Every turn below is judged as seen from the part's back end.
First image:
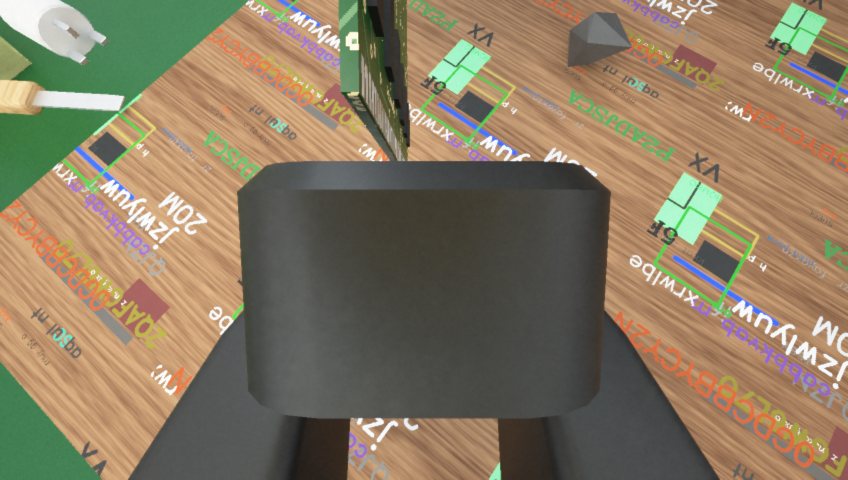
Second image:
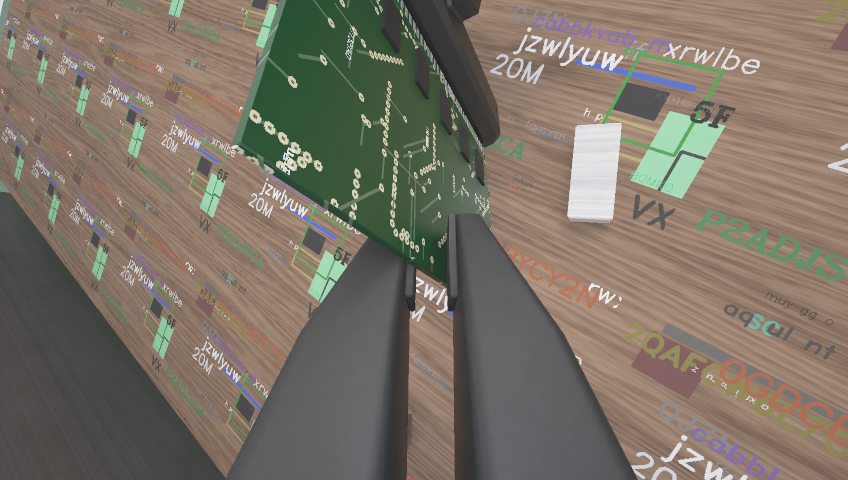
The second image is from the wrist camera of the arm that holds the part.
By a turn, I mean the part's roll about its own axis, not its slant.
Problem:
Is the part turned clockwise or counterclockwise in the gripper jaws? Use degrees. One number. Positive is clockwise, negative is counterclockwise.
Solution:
-27
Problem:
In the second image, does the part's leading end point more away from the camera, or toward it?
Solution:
away
